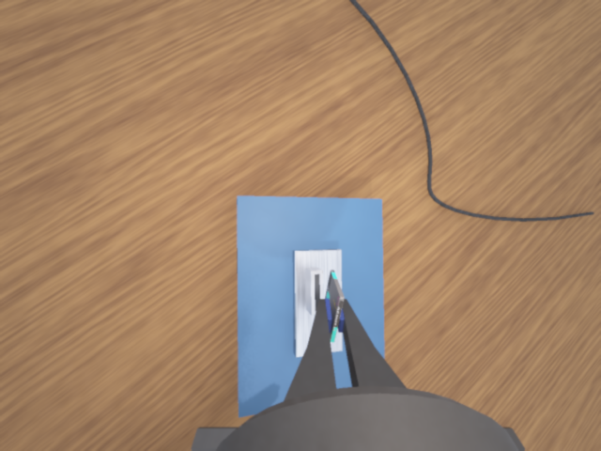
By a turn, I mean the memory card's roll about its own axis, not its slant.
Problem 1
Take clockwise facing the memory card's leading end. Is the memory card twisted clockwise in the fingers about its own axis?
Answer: No
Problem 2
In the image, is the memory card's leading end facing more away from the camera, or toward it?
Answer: Away
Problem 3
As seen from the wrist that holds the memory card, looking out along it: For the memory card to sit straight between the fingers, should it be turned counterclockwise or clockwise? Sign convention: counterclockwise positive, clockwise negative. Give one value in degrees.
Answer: 9
